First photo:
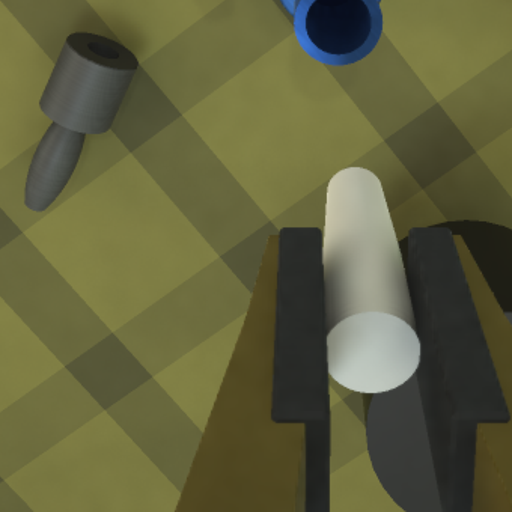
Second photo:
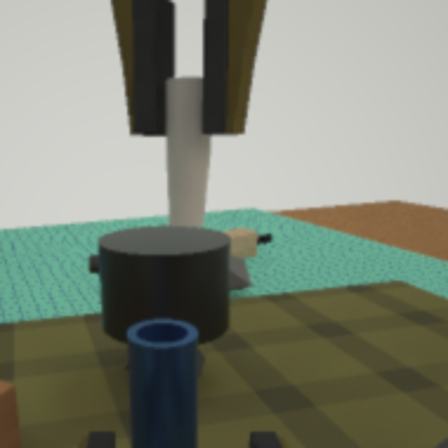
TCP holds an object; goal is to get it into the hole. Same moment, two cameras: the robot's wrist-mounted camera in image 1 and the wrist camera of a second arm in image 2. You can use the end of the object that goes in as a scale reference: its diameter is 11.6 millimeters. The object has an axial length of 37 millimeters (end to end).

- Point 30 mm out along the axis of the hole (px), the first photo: (346, 75)
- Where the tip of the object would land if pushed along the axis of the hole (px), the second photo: (186, 300)
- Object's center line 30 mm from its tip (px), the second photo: (189, 108)
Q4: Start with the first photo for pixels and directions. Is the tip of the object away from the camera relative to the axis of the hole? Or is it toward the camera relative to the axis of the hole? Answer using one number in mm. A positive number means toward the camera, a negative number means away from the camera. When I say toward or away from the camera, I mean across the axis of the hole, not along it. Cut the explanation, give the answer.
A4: -24
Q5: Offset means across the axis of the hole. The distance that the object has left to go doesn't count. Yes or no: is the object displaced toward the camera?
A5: No
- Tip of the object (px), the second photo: (186, 224)
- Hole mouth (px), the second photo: (162, 332)
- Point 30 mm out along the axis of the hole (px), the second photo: (160, 207)
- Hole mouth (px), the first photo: (338, 23)
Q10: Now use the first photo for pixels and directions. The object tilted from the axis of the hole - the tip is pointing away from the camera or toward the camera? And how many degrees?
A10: Toward, 5 deg
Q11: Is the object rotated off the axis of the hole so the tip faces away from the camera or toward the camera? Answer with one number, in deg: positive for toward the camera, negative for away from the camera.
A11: 5
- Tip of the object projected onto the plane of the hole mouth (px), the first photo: (347, 139)
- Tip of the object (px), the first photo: (354, 191)
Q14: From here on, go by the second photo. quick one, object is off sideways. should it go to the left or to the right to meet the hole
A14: to the left
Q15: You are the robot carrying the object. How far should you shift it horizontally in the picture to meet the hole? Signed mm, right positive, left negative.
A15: -6 mm
